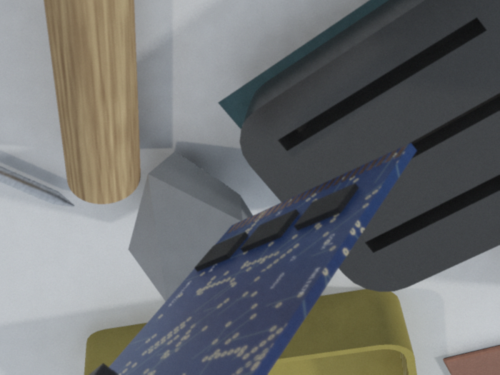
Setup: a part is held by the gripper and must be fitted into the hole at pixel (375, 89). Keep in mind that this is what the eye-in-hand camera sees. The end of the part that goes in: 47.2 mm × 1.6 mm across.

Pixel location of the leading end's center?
(313, 191)
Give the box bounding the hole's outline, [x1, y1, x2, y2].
[277, 17, 486, 151]
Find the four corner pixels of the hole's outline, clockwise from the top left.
(277, 140), (476, 17), (486, 30), (286, 151)
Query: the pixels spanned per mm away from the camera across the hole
4.3
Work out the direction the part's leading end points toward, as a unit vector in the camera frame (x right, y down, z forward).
[0.58, -0.47, 0.67]
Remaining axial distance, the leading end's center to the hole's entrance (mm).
30 mm
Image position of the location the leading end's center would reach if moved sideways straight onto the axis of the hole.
(373, 159)
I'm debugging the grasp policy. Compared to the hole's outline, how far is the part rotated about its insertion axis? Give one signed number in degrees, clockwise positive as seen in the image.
-3°
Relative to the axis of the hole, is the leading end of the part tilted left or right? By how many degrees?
Right, 20 deg
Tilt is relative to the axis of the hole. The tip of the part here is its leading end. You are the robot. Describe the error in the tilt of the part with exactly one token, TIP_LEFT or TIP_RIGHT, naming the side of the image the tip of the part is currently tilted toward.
TIP_RIGHT
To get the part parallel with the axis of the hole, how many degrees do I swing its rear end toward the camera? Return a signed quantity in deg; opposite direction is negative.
6
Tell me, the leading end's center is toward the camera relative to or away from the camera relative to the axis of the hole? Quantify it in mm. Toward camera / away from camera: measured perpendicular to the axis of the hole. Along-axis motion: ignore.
Away, 8 mm
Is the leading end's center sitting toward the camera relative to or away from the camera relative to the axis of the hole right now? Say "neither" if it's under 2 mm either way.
Away
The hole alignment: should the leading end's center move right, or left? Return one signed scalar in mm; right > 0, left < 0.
10
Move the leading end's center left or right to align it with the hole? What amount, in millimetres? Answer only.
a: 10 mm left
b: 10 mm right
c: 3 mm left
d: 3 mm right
b
